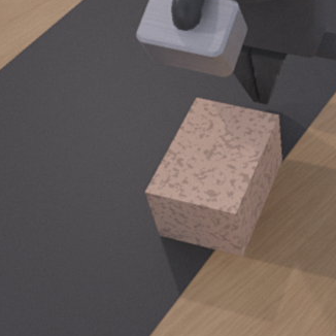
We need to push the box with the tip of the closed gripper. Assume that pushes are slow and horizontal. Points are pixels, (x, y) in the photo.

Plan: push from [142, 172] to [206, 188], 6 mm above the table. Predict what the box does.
It slides along with almost no turn.
